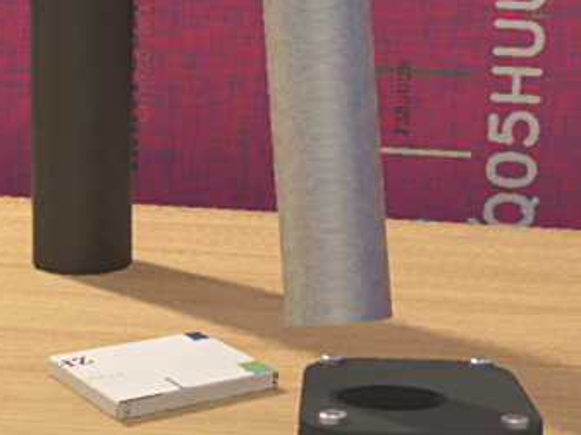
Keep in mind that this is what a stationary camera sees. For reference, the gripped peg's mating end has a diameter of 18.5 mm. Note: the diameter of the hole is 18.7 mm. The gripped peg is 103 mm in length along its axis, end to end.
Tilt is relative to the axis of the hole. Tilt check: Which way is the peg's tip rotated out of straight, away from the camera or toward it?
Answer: The tip is rotated 6° toward the camera.

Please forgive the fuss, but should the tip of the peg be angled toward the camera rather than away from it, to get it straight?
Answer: No

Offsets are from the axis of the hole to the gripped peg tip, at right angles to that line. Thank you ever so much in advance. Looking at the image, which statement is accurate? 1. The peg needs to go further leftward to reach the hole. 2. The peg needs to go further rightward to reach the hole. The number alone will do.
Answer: 2

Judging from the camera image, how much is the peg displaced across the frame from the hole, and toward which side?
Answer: 9.5 mm toward the left

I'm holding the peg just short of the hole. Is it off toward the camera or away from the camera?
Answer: It's off away from the camera.

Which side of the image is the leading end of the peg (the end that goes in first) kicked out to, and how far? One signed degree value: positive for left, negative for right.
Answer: -6°

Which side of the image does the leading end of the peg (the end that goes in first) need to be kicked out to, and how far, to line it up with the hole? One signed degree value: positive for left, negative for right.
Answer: 6°

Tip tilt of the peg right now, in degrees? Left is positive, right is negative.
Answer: -6°
